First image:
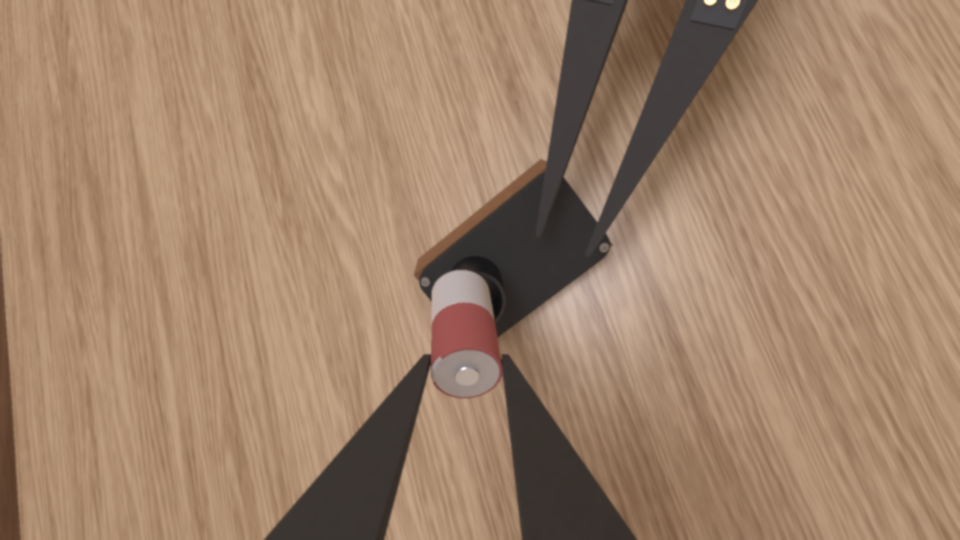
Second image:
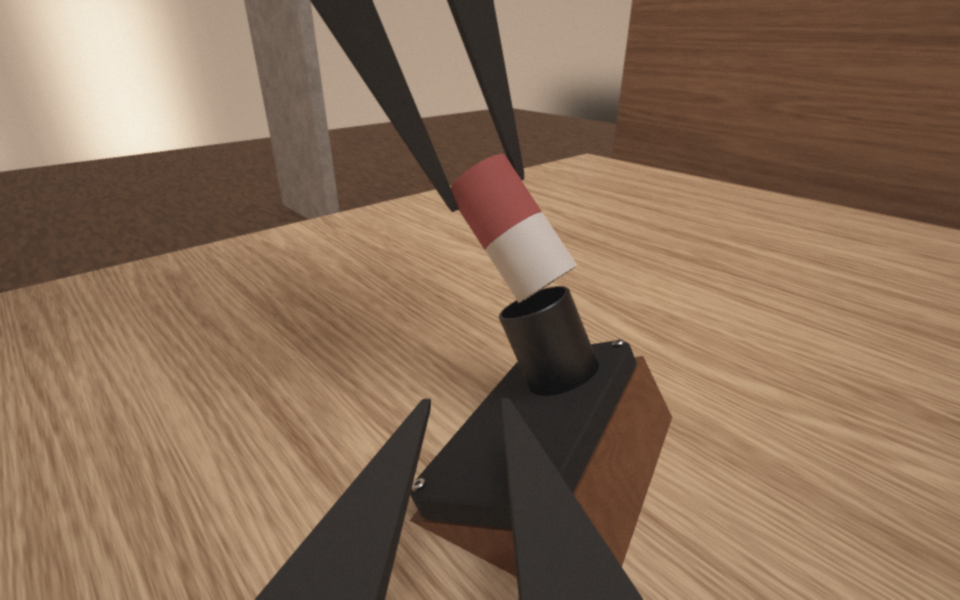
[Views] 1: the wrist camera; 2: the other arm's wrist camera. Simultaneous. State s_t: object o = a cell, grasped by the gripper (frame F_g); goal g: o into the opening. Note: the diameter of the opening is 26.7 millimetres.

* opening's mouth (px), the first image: (474, 301)
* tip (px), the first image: (460, 293)
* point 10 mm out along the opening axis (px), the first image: (474, 308)
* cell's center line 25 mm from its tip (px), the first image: (463, 329)
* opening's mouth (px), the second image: (533, 302)
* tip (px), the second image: (548, 284)
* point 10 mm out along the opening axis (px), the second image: (523, 278)
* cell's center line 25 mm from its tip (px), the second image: (512, 229)
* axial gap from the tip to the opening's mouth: 4.9 mm
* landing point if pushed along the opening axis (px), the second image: (552, 296)
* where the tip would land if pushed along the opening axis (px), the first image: (461, 290)

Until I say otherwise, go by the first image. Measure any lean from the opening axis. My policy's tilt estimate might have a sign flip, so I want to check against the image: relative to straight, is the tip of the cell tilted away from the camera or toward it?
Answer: The tip is tilted toward the camera.

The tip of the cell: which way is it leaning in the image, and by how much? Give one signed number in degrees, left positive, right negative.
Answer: 7°

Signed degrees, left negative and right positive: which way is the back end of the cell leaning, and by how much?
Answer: +7°

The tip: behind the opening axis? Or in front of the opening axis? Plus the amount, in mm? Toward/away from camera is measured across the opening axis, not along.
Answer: in front, 4.8 mm

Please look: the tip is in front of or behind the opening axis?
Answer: in front
